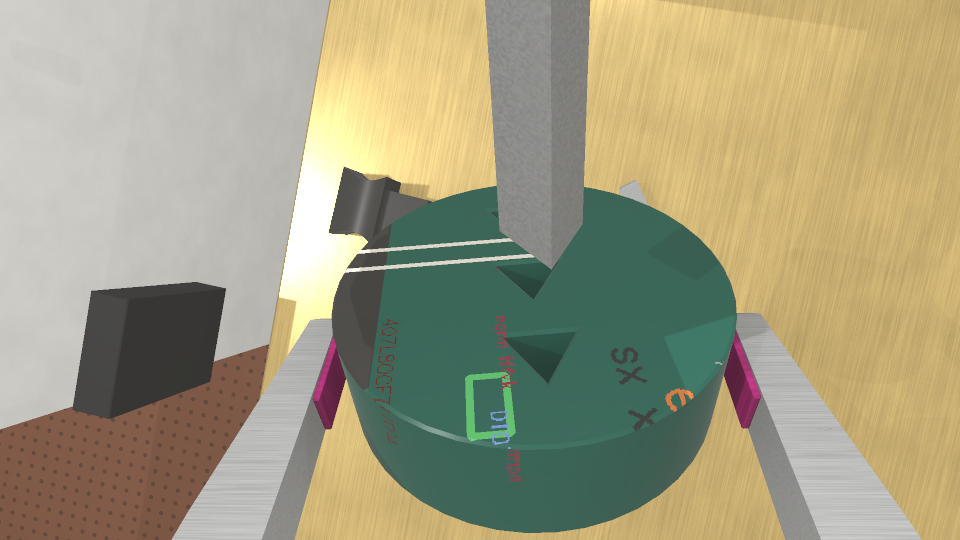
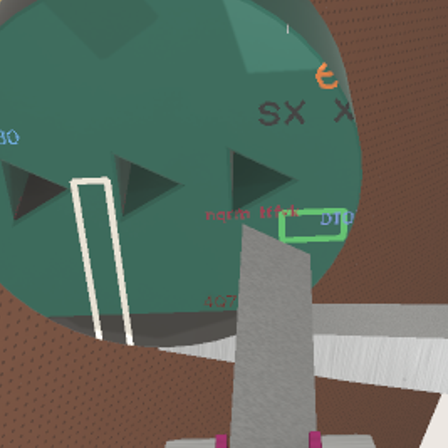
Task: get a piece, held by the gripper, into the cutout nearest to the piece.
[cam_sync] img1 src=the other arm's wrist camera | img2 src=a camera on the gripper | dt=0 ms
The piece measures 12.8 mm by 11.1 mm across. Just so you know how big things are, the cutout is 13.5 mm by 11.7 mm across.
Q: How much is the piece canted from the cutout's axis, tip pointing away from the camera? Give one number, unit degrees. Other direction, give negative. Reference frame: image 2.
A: 0

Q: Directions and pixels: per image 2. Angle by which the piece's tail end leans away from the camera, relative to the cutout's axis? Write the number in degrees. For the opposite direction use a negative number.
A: 0

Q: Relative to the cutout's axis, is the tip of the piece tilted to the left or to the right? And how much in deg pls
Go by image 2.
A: 2° right

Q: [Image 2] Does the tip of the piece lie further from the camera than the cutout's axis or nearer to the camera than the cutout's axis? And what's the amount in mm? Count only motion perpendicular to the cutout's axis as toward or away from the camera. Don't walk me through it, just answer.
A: 0.2 mm nearer

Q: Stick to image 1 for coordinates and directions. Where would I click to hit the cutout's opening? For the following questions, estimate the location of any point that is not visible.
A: (542, 347)

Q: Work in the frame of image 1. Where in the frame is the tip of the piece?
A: (544, 244)

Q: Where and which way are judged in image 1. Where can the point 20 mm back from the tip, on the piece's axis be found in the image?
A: (543, 114)

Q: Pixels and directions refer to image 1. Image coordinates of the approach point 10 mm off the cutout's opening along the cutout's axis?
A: (541, 305)

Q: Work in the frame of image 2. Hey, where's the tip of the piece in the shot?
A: (266, 253)

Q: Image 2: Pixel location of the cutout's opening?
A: (251, 182)

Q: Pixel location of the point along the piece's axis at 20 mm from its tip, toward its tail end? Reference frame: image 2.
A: (264, 326)

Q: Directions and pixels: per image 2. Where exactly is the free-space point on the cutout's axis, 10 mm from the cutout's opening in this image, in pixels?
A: (252, 210)

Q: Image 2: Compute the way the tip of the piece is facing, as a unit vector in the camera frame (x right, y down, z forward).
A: [0.07, -0.65, 0.76]

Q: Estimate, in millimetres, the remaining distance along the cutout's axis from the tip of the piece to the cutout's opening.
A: 24.0 mm

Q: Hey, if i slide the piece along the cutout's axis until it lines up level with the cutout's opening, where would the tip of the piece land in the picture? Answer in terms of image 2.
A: (263, 181)

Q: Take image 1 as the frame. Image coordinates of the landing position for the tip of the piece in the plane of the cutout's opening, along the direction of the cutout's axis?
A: (544, 356)
